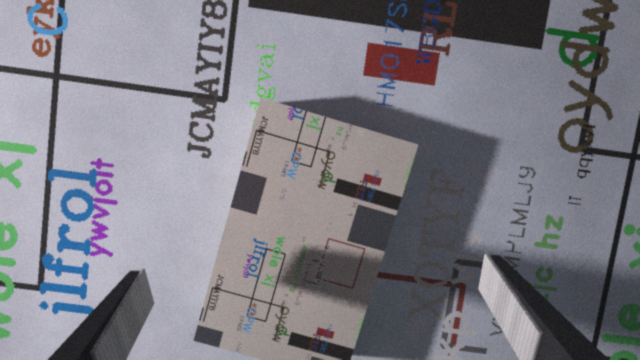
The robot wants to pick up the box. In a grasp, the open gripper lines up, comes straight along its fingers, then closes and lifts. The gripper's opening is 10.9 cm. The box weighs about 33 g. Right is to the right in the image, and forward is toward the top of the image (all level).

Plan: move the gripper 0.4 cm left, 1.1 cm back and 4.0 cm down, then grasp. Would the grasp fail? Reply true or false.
false

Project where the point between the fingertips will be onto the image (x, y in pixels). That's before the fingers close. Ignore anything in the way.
(306, 271)

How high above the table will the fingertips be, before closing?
0.7 cm

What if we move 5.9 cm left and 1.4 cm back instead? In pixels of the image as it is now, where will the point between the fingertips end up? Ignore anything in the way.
(137, 319)
